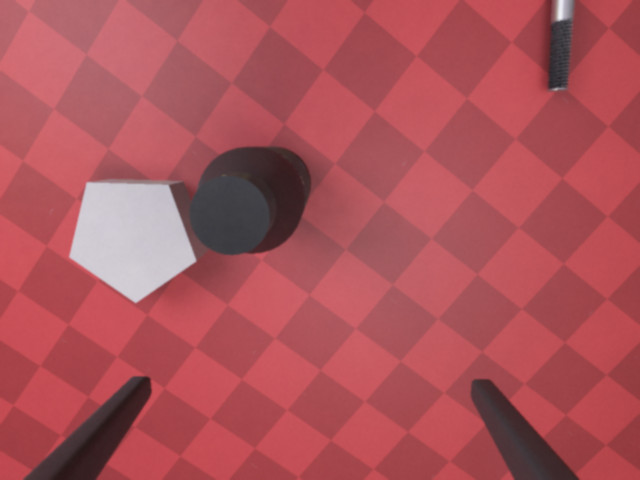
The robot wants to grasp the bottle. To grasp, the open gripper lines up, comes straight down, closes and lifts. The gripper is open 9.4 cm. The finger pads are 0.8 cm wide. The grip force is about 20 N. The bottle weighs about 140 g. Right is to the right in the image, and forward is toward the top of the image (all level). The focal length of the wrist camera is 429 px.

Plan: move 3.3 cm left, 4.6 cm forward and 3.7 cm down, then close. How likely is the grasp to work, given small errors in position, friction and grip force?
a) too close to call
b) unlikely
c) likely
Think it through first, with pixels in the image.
Open fingertips: (90, 212) and (352, 213)
Their height above the table: 12.8 cm
Way in: clear.
The fingers overlap it by 0.5 cm from their tips.
Width at the pads: 2.7 cm
Once gripped, the pads press on it head-on.
Weight: about 140 g
Center of mass: (261, 193), 0.1 cm horizontally from the middle of where it's gripped
The pads can hold that.
Answer: c

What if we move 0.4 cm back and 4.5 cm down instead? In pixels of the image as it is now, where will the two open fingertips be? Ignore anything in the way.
(197, 332) and (433, 334)

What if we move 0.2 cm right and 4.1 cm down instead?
(199, 328) and (441, 330)

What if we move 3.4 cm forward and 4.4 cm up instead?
(38, 345) and (566, 350)
